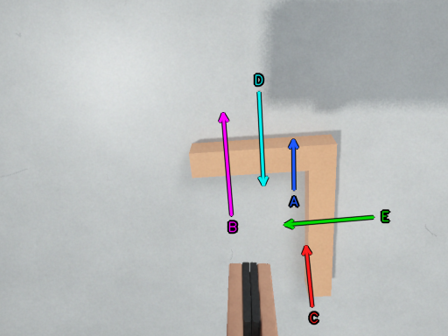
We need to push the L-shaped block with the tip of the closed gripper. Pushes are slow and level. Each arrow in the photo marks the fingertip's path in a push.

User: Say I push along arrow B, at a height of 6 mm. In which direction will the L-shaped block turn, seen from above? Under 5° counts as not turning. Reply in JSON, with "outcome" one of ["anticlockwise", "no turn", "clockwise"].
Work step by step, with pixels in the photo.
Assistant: The push goes from [231, 214] to [223, 114].
In the photo, it goes mostly up.
The center of mass is at [293, 198].
The push's line passes left of the center of mass.
Pushing up, left of the center of mass, turns it clockwise.
Answer: {"outcome": "clockwise"}
